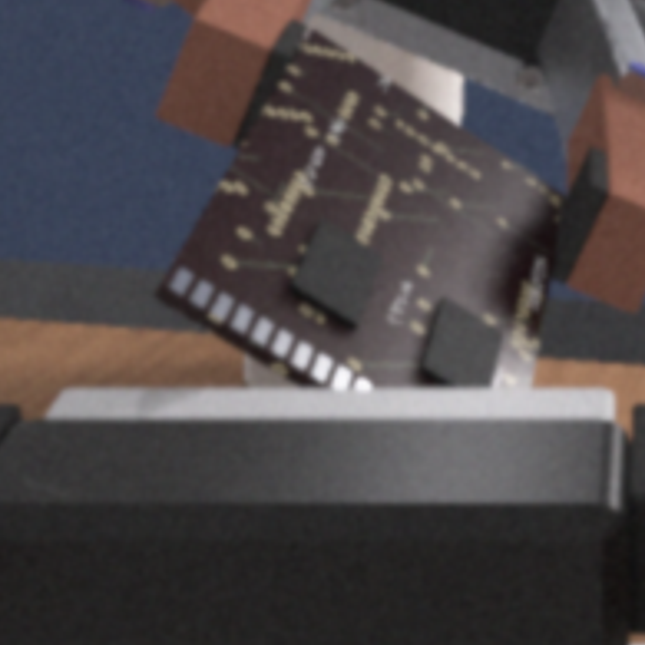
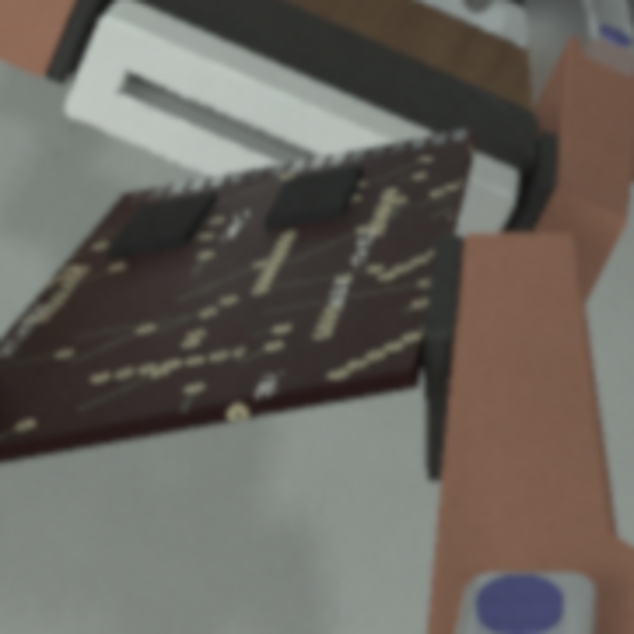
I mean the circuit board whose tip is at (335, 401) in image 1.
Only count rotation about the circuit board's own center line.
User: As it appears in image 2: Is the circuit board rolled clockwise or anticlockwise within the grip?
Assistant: anticlockwise
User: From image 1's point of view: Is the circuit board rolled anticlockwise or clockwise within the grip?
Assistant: clockwise
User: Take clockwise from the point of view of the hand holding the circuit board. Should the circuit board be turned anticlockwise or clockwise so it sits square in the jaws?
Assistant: clockwise
